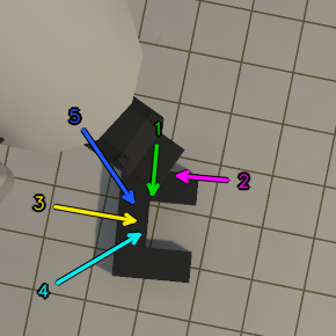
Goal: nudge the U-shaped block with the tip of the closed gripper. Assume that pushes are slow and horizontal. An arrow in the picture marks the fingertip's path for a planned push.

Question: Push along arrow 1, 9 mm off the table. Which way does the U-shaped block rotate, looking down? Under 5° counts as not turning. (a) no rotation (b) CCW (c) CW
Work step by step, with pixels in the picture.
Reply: The push goes from (156, 145) to (152, 194).
In the picture, it goes mostly down.
The center of mass is at (150, 224).
The push's line passes through the center of mass.
Pushing down, through the center of mass, slides it with almost no turn.
Answer: a
